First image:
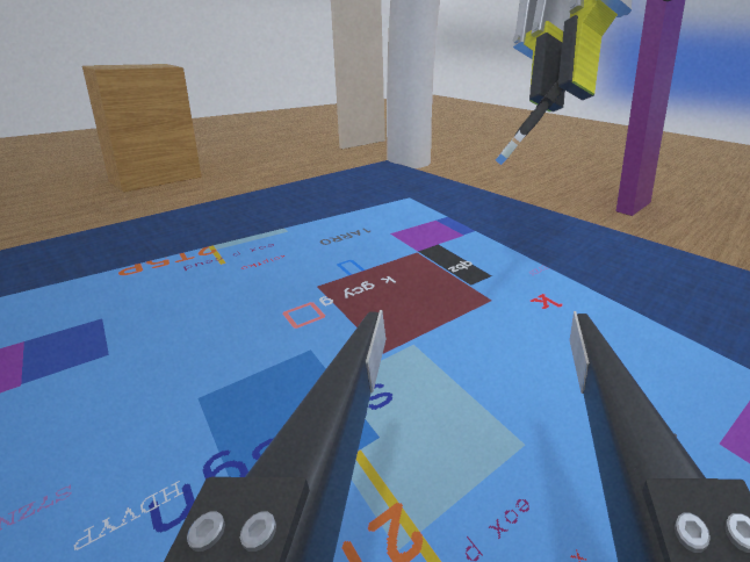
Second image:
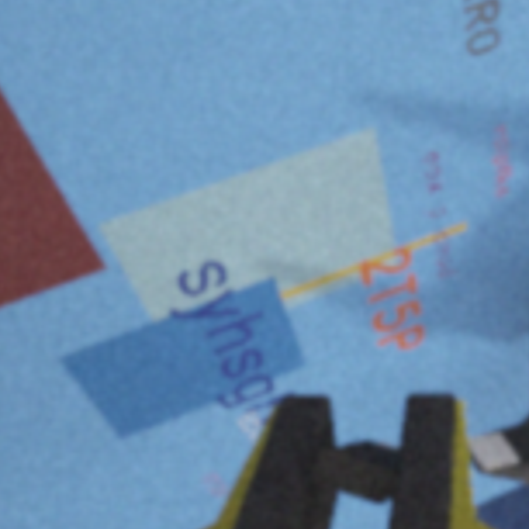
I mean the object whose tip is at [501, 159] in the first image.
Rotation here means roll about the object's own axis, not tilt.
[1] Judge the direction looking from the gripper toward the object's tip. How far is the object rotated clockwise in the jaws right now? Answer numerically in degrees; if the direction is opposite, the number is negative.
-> +19.7
